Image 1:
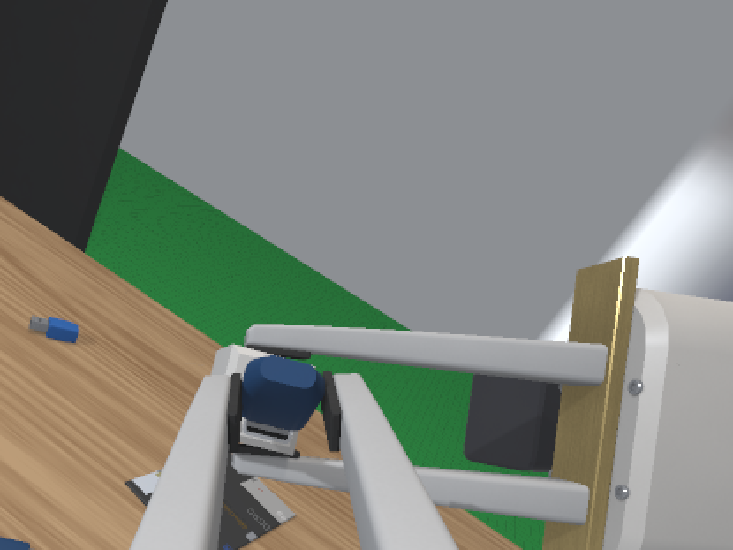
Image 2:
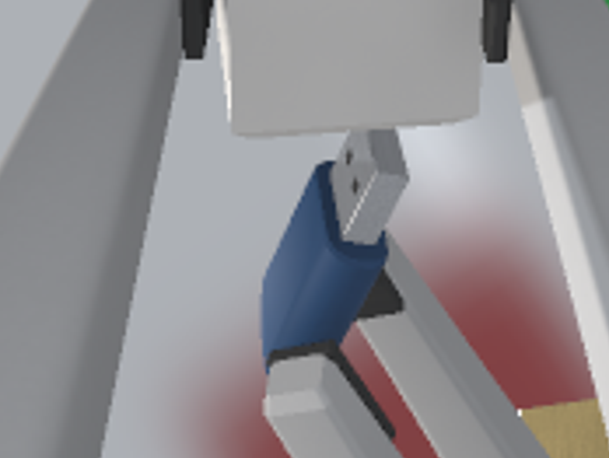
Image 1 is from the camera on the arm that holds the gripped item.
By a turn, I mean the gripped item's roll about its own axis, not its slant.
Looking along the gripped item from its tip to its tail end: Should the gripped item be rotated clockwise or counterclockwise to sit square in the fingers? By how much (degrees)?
Clockwise, 13 degrees

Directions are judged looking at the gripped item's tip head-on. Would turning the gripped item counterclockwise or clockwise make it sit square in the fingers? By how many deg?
Clockwise, 13 degrees

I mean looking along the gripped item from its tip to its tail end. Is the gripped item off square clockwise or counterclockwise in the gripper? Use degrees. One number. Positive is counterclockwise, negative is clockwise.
13

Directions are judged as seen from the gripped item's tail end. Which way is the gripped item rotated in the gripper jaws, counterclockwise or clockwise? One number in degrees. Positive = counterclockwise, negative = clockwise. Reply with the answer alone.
-13
